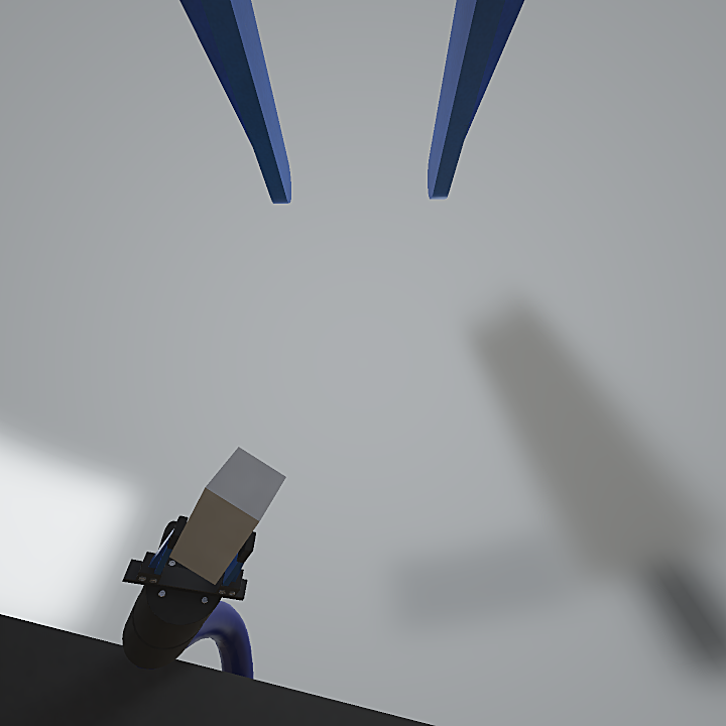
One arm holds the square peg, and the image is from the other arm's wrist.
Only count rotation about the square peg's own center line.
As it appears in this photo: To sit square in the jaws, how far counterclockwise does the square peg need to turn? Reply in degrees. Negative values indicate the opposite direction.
20
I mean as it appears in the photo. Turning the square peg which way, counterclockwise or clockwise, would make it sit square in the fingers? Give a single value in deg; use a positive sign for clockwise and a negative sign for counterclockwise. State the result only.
-20
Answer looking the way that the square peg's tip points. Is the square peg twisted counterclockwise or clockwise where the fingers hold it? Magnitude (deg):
counterclockwise, 20°
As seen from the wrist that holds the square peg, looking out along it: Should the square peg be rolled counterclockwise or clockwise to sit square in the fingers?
clockwise
